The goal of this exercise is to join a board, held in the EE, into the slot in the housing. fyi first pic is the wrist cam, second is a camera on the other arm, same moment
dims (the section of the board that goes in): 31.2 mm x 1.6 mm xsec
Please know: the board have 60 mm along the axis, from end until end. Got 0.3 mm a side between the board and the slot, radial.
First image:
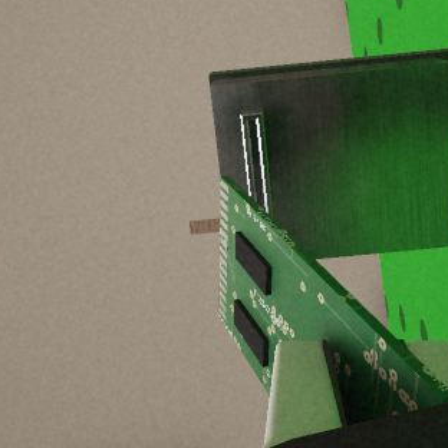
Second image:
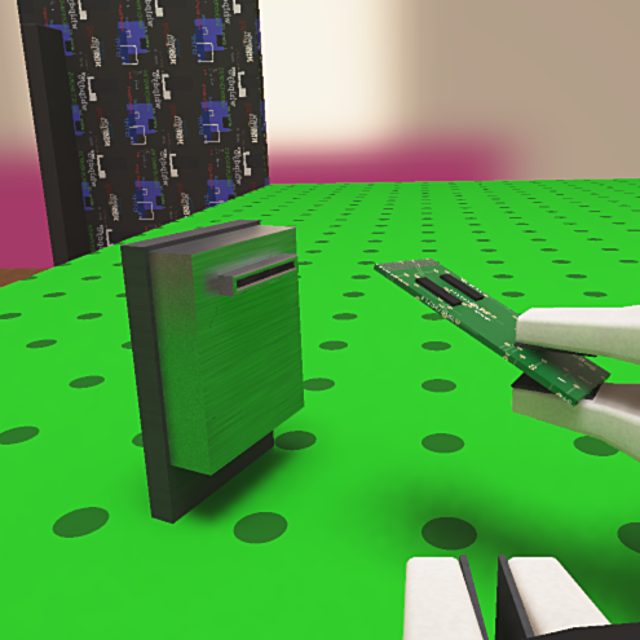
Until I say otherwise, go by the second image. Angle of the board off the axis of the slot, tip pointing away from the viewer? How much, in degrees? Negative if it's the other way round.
+4
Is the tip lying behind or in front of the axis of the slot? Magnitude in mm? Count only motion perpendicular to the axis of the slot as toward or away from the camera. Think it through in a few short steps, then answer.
The second image: tip at (403, 262), slot at (268, 274)
The first image: tip at (223, 247), slot at (258, 176)
Let g be the gap along the axis, d the offset away from the second image's camera, and s the offset downward in the second image
s ≈ -6.6 mm
In the second image it looks 36.9 mm out along the axis: 0.83 g + 0.56 d + 0.01 s = 36.9
In the first image it looks 14.0 mm out along the axis: 0.28 g - 0.95 d + 0.12 s = 14.0
Solving: g = 45.9 mm, d = -2.0 mm
So: 2.0 mm in front
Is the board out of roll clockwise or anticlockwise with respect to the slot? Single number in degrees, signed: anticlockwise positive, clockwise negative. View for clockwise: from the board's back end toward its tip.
-6
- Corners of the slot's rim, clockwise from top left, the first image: (248, 121), (256, 120), (267, 230), (260, 231)
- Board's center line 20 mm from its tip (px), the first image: (268, 305)
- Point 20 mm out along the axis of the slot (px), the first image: (257, 200)
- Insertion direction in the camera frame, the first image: [0.00, -0.16, 0.99]
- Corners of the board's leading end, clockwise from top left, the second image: (374, 263), (430, 257), (428, 262), (372, 268)
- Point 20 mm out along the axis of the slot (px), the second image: (324, 279)
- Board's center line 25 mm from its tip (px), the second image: (475, 310)
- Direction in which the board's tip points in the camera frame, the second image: [-0.74, -0.52, 0.43]
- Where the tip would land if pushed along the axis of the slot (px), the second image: (267, 252)
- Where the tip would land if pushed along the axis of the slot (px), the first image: (233, 180)
